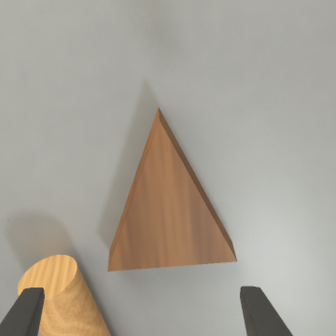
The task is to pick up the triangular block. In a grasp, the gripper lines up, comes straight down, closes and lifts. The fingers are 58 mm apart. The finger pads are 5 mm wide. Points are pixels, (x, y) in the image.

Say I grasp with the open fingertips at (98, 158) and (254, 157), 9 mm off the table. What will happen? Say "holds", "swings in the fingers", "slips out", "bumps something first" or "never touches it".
holds
